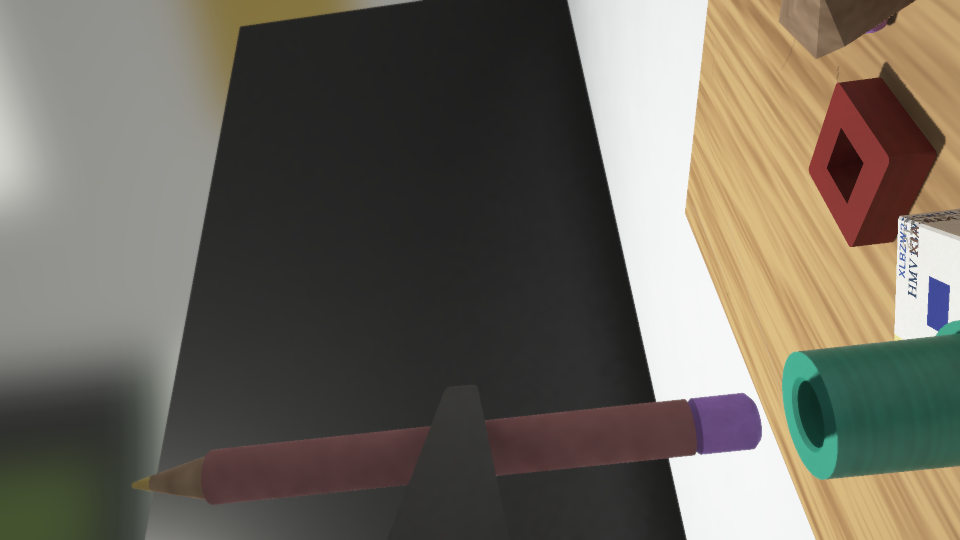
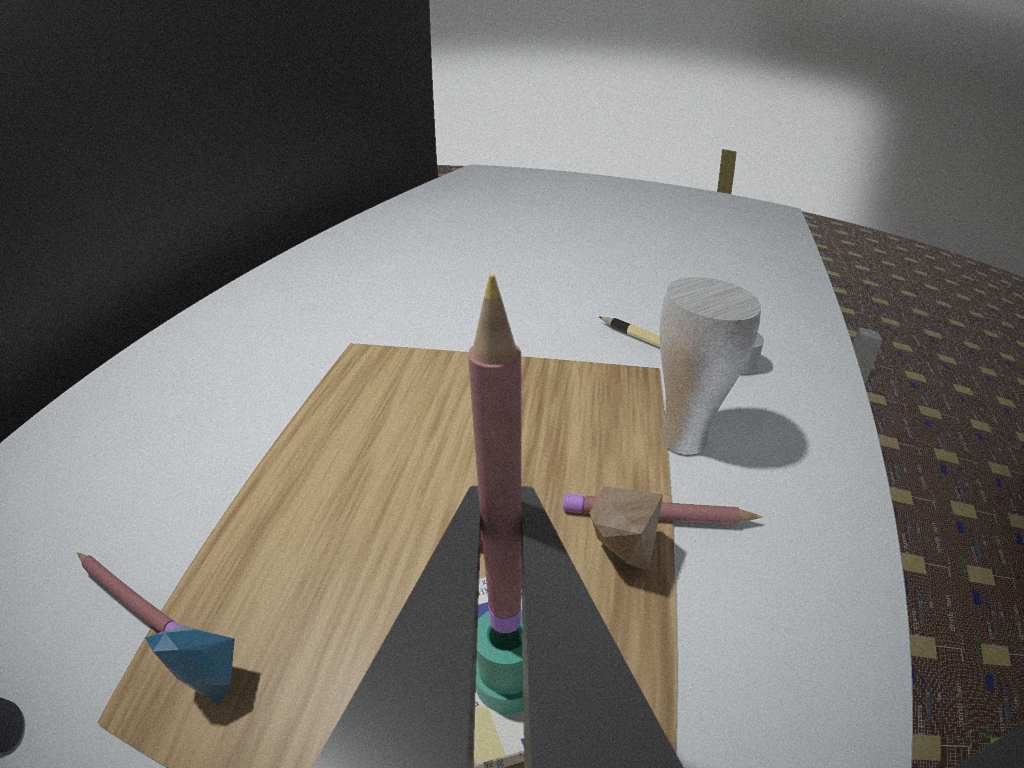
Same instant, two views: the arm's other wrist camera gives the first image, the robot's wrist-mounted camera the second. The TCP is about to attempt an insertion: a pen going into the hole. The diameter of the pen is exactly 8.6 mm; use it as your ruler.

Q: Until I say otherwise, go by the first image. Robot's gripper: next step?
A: It's lined up and straight, so guide it straight in.
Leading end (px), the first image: (754,420)
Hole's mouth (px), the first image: (807,414)
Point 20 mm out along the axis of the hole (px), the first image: (675,428)
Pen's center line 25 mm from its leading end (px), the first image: (591,437)
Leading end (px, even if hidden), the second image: (505,621)
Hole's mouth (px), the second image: (506,634)
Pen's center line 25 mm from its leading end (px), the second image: (503,571)
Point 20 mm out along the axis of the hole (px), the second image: (504,599)
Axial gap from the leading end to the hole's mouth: 8.0 mm
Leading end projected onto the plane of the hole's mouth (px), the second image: (506,634)
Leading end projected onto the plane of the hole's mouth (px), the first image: (807,414)
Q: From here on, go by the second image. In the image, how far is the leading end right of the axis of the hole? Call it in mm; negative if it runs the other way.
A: 0.0
